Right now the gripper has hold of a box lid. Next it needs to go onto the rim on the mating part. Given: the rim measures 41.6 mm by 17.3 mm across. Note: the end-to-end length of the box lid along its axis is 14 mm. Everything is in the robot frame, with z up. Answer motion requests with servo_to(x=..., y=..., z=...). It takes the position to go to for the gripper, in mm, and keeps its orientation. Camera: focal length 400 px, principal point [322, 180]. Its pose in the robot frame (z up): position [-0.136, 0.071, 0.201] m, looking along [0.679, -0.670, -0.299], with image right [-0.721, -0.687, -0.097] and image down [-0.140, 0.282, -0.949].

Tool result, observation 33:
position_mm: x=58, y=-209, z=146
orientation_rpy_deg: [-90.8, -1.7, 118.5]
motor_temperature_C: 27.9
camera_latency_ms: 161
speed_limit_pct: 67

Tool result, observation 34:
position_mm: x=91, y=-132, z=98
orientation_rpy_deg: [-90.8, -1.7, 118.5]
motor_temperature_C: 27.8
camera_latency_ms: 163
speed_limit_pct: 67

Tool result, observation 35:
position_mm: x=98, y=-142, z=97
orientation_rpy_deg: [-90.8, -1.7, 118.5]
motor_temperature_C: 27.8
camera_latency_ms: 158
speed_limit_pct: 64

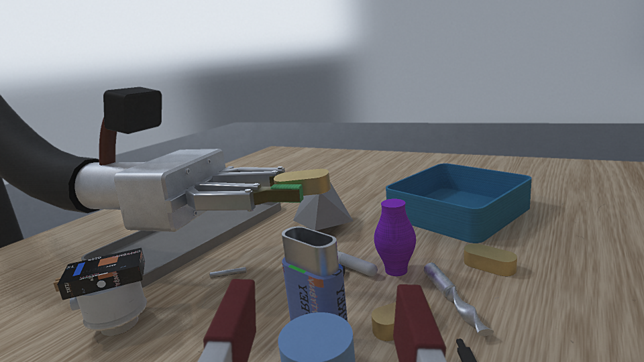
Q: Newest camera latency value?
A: 158 ms
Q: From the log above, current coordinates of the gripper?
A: x=98, y=-142, z=97
